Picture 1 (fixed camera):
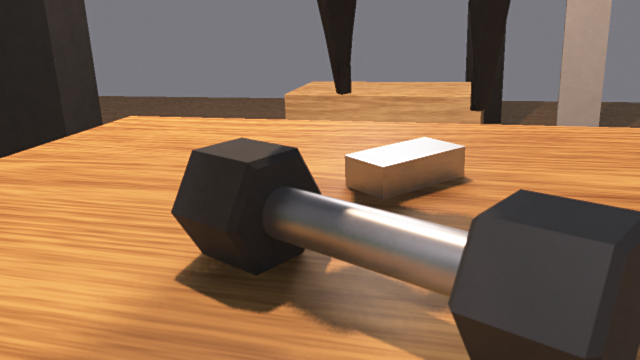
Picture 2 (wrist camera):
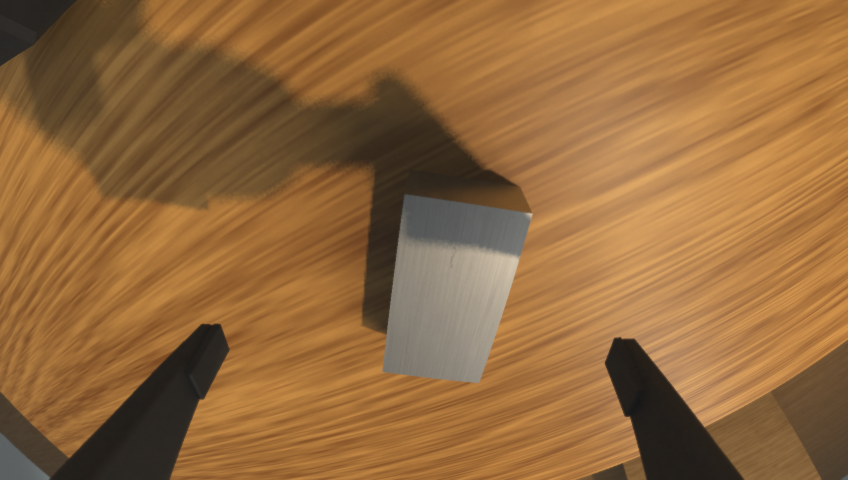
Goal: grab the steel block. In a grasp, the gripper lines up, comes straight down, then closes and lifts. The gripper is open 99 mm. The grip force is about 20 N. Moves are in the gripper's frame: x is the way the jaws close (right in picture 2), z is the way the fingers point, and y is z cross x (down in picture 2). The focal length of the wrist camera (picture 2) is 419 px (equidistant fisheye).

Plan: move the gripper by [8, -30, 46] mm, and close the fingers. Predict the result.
A finger catches its edge, and pushes it aside.
